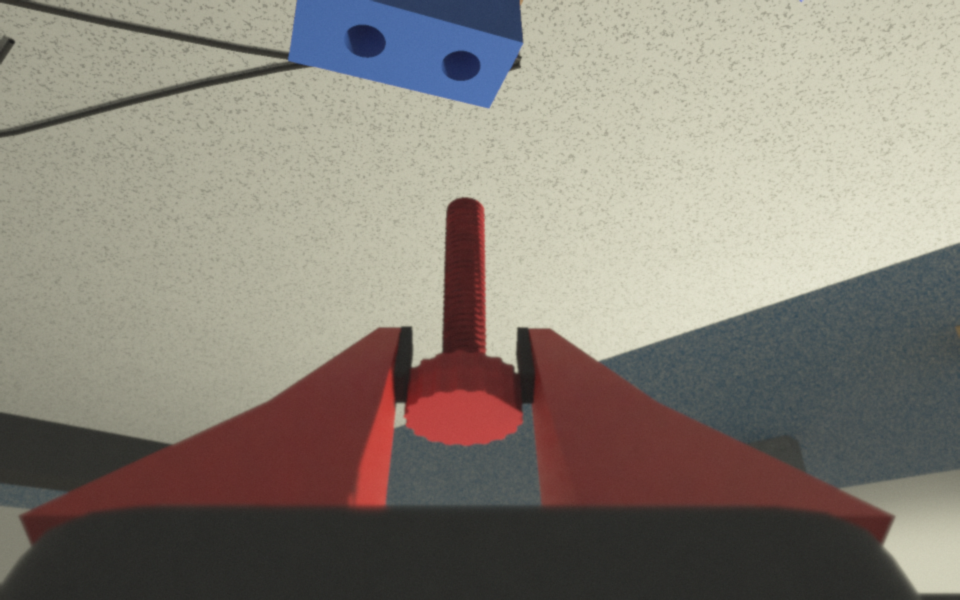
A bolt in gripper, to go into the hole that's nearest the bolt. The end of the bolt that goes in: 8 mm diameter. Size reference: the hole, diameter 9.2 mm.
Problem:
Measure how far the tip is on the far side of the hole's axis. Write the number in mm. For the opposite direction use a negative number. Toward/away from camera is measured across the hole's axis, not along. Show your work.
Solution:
Tip at (465, 209), hole at (460, 66)
Gap along the axis ≈ 41.2 mm
Pushed straight in, it lands at (461, 63)
Its miss has a component of 2.8 px toward the camera
Scale that way ≈ 3.33 px/mm
Offset = 2.8 / 3.33 = 0.8 mm
=> -0.8
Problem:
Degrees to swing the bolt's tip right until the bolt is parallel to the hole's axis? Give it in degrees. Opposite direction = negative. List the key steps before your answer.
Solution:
Tip at (465, 209)
30 mm back along its center line: (464, 331)
If it were straight, that would be at (468, 345)
The difference has a component of 4.2 px left
At about 5.58 px/mm, that's 4.2 / 5.58 = 0.8 mm
Its rear end leans asin(0.8 / 30) = 2° that way, so its tip points right
=> -2
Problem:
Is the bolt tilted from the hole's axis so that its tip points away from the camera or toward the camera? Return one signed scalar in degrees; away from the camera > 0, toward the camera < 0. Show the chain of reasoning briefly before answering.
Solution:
Tip at (465, 209)
30 mm back along its center line: (464, 331)
If it were straight, that would be at (468, 345)
The difference has a component of 11.7 px toward the camera
At about 2.3 px/mm, that's 11.7 / 2.3 = 5.1 mm
Its rear end leans asin(5.1 / 30) = 10° that way, so its tip points away from the camera
=> +10
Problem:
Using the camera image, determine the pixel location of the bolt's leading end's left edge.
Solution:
(446, 210)
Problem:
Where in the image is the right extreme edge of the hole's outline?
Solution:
(480, 65)
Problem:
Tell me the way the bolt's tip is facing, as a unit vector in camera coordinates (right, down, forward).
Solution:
[-0.01, -0.80, 0.61]
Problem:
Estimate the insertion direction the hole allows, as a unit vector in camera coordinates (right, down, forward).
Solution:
[-0.03, -0.89, 0.46]
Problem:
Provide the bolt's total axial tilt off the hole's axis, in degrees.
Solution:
10°
